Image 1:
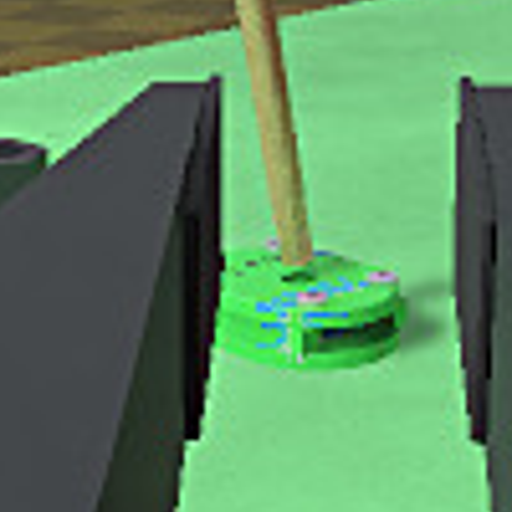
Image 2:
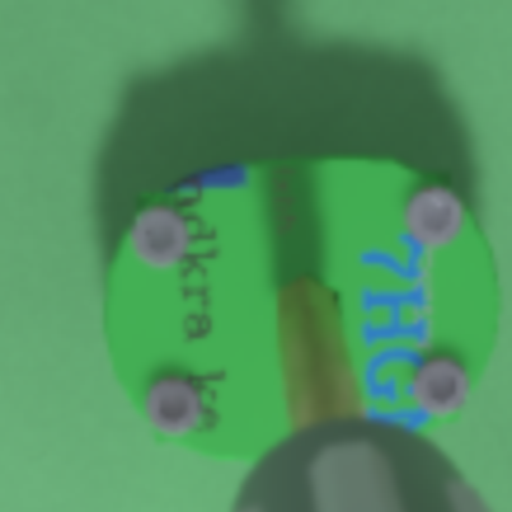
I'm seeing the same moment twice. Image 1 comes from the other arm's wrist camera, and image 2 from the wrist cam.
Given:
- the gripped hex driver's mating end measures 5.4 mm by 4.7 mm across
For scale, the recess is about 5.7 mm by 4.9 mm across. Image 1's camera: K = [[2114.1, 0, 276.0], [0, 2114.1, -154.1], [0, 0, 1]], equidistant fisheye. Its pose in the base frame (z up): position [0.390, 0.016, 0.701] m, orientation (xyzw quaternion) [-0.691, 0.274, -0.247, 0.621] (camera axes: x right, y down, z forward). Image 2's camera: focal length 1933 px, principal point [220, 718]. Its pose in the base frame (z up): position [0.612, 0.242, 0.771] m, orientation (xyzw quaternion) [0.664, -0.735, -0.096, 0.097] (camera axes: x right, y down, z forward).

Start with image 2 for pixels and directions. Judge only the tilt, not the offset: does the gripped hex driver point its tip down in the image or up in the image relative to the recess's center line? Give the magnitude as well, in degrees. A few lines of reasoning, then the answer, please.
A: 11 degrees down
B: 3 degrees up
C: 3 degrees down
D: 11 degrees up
Tip at [304, 306]
30 mm back along its center line: [327, 418]
If it were straight, that would be at [329, 335]
The difference has a component of 83.9 px down in the image
At about 14.64 px/mm, that's 83.9 / 14.64 = 5.7 mm
Its back end leans asin(5.7 / 30) = 11° that way, so its tip points up in the image
Final answer: D
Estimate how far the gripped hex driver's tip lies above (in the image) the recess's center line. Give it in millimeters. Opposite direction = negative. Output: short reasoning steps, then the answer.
Tip at [304, 306], recess at [310, 310]
Gap along the axis ≈ 2.4 mm
Pushed straight in, it lands at [302, 304]
Its miss has a component of 5.8 px up in the image
Scale that way ≈ 12.05 px/mm
Offset = 5.8 / 12.05 = 0.5 mm
Final answer: +0.5
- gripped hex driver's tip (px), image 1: [298, 260]
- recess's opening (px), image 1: [298, 277]
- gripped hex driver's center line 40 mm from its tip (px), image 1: [256, 8]
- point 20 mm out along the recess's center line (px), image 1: [298, 148]
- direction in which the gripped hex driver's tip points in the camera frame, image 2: [-0.02, -0.45, 0.89]
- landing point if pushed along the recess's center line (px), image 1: [297, 276]
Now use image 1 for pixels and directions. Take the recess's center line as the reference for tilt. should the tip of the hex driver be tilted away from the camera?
no
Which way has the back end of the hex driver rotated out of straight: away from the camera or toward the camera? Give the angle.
Toward the camera, 7°
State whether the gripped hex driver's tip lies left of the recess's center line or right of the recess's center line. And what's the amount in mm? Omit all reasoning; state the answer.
left, 0.1 mm
